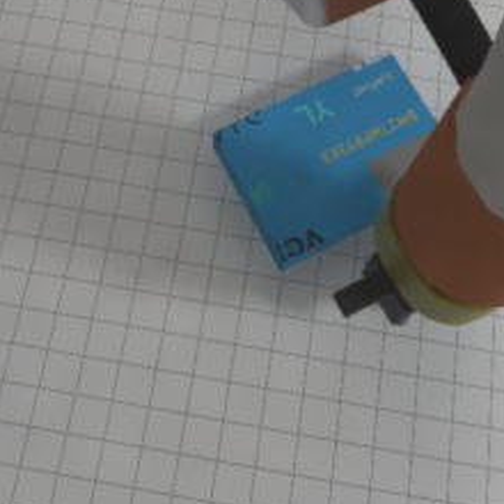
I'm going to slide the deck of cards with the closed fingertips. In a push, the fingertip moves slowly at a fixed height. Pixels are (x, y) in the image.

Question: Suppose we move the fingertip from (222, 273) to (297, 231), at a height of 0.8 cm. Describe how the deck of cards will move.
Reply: It slides, and turns counterclockwise by about 10° (seen from above).
